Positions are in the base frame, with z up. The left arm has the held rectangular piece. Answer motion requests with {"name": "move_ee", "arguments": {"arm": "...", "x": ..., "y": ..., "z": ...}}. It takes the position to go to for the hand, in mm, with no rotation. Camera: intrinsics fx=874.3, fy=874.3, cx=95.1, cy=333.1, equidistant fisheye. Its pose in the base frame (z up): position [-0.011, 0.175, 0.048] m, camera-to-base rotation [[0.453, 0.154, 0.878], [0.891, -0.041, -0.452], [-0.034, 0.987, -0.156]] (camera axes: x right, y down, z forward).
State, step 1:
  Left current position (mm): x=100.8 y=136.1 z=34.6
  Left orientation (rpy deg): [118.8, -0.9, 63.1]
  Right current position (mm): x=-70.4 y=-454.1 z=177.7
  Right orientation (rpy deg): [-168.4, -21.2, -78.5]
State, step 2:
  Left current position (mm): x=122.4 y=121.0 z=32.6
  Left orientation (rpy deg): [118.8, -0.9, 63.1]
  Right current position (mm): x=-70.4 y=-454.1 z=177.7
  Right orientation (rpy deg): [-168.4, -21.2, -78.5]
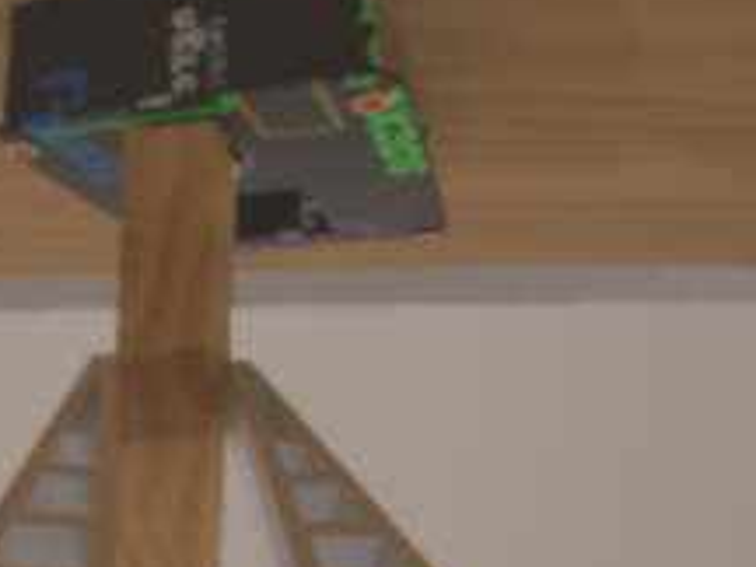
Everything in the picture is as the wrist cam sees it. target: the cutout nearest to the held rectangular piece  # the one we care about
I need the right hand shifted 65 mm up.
{"name": "move_ee", "arguments": {"arm": "right", "x": -70.4, "y": -454.1, "z": 242.7}}

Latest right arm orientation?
[-168.4, -21.2, -78.5]
